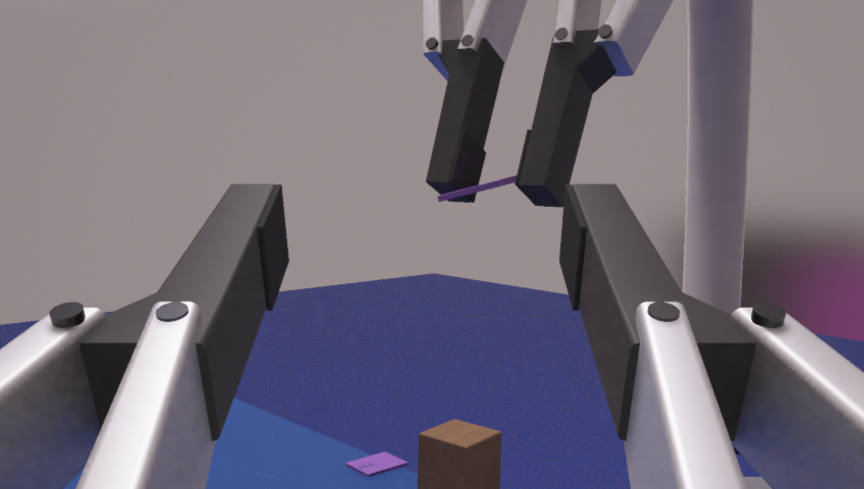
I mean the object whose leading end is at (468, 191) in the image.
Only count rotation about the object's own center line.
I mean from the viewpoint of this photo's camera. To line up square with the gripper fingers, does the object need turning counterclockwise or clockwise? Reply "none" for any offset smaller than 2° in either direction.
Clockwise

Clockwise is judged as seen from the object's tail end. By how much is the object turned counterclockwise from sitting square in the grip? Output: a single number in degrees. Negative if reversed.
-15
